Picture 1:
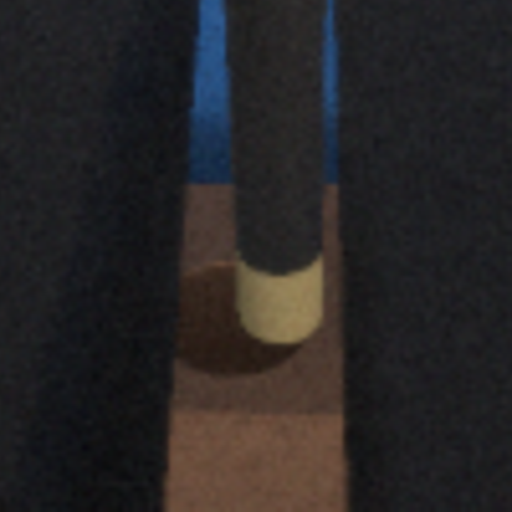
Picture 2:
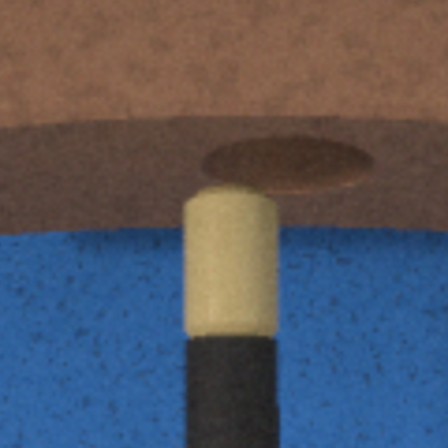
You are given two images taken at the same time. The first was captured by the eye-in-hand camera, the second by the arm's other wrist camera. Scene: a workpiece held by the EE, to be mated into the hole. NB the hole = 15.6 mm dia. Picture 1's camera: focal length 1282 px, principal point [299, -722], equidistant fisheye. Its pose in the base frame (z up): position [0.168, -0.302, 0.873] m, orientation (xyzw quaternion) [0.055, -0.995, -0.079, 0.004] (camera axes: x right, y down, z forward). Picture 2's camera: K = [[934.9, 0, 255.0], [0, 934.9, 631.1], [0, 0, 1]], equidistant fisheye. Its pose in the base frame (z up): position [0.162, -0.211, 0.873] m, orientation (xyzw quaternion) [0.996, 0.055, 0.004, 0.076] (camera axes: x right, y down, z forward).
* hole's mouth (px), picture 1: [231, 317]
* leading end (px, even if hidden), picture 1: [280, 317]
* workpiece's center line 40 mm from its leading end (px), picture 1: [275, 57]
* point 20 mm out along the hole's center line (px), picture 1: [225, 206]
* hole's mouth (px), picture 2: [288, 167]
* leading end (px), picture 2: [231, 196]
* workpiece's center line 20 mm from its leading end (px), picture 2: [231, 417]
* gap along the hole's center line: 4 mm
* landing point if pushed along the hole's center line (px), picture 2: [231, 158]
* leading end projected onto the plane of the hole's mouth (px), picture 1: [281, 335]
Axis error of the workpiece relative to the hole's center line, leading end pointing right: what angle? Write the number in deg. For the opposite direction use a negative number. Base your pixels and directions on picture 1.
0
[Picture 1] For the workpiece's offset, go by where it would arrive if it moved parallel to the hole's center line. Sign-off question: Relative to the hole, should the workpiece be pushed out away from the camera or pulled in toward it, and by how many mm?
Out away from the camera, 3 mm
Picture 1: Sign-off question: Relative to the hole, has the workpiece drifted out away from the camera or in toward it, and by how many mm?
In toward the camera, 3 mm
